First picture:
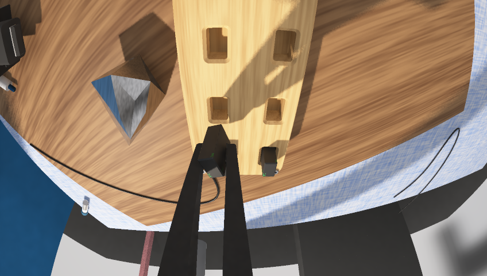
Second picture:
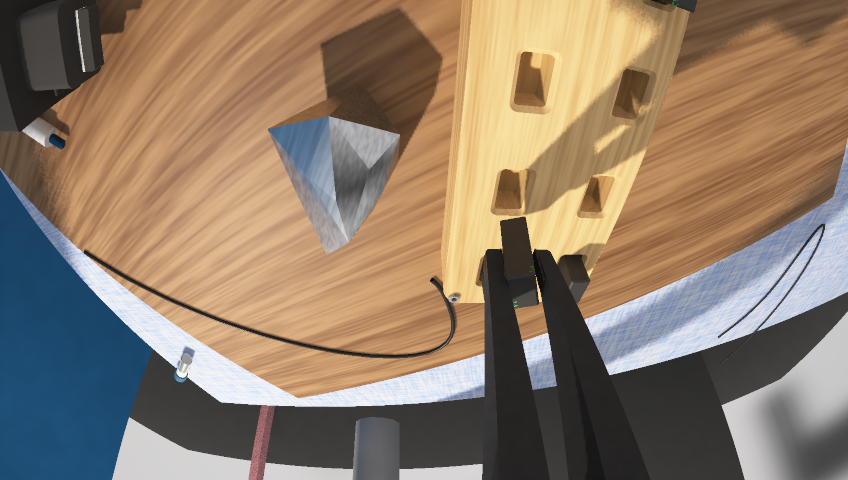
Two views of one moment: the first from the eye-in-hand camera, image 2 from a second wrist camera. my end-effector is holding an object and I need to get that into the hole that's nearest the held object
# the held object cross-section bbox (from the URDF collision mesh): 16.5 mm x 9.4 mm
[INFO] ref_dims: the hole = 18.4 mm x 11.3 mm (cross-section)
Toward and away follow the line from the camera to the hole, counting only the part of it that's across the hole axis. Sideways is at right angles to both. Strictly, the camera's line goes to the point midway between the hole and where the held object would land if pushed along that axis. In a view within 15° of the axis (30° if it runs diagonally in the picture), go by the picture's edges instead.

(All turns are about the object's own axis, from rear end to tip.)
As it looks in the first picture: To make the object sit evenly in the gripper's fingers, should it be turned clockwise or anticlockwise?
Clockwise
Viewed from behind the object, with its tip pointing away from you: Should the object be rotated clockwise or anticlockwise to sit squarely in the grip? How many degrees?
20° clockwise
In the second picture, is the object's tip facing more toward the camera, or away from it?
Away
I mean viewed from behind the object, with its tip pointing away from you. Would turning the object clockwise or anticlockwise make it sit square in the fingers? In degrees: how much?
20° clockwise
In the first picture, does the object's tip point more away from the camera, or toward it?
Away
